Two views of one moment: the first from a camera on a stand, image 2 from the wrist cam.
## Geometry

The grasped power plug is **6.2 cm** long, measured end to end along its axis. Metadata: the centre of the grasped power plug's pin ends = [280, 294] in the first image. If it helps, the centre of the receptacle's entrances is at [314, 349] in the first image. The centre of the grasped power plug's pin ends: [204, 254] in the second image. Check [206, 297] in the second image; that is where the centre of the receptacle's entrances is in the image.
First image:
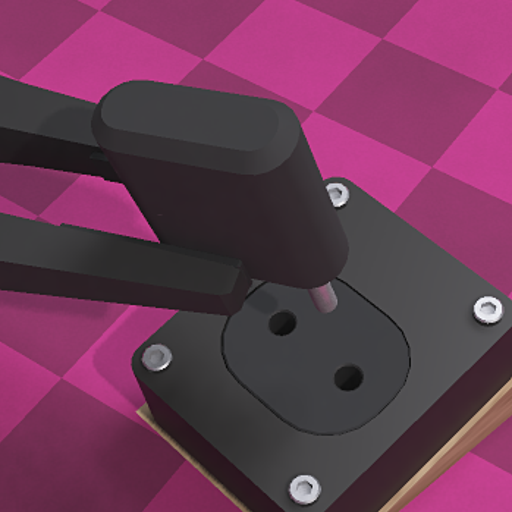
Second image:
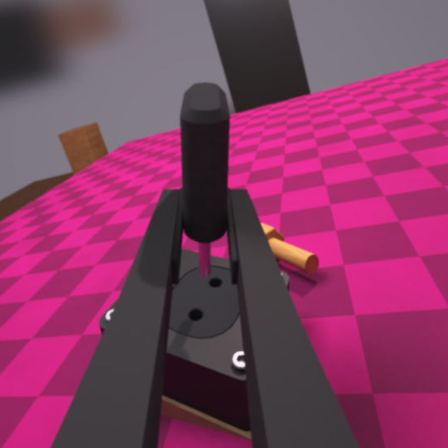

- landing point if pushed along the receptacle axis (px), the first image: [294, 351]
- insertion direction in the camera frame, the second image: [0.09, 0.94, 0.32]
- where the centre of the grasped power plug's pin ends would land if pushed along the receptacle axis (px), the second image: [209, 304]
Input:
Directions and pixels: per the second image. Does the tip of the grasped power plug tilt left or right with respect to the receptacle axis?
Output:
left
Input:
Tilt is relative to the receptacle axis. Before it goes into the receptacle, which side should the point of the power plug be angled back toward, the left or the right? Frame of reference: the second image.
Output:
It should be angled back toward the right.
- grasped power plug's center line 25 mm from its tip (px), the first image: [247, 231]
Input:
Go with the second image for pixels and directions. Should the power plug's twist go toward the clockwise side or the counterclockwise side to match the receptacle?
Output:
clockwise
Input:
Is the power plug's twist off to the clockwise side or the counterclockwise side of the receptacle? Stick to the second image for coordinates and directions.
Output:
counterclockwise
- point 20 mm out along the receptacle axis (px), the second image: [201, 256]
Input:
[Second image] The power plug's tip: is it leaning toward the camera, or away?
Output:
away
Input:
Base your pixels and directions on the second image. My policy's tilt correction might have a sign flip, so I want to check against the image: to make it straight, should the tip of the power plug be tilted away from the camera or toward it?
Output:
The tip should be tilted toward the camera.
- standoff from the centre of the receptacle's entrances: 23 mm
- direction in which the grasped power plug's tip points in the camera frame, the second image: [0.00, 0.91, 0.41]
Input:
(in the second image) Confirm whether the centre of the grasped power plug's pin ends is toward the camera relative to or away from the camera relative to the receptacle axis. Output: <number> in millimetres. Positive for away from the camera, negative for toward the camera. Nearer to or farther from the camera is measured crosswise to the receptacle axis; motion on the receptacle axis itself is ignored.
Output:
-4
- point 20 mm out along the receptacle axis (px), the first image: [303, 301]
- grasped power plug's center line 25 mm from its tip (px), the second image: [204, 198]
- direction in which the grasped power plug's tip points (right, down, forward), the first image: [0.28, 0.46, 0.84]
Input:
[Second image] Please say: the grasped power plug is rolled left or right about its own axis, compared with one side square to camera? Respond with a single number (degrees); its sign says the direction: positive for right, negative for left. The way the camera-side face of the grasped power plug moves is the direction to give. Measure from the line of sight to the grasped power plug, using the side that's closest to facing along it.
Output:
0
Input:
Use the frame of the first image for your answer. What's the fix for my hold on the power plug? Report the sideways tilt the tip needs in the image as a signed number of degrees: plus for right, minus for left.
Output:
-7°
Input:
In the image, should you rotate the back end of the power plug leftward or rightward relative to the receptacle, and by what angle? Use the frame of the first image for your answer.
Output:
Rightward, 7°
